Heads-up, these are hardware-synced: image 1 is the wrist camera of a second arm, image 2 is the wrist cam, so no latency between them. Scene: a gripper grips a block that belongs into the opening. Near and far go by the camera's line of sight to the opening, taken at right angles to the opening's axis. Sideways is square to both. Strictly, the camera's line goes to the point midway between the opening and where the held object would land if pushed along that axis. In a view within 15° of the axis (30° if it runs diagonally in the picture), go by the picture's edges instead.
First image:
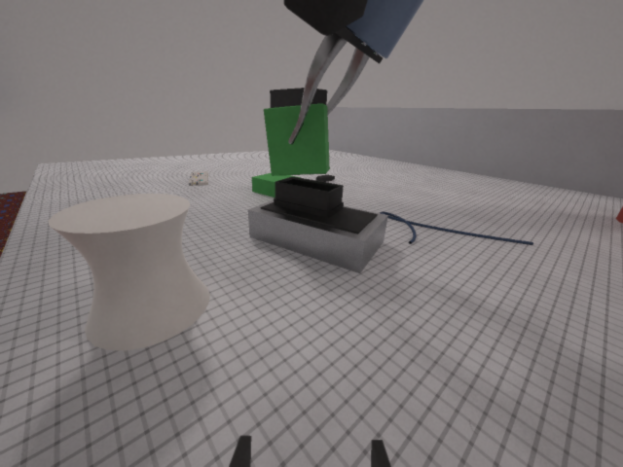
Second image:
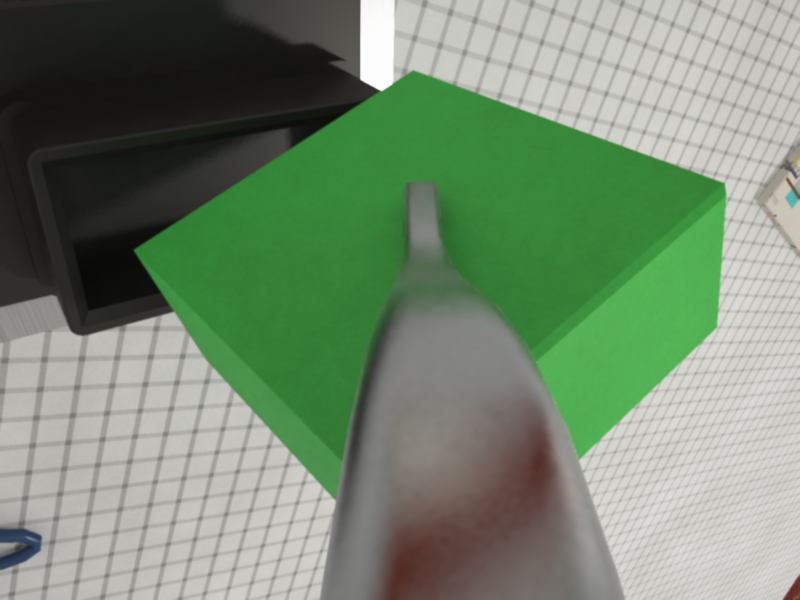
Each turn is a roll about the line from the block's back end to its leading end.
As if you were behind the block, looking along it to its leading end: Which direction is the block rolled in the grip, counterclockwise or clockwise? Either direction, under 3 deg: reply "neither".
counterclockwise
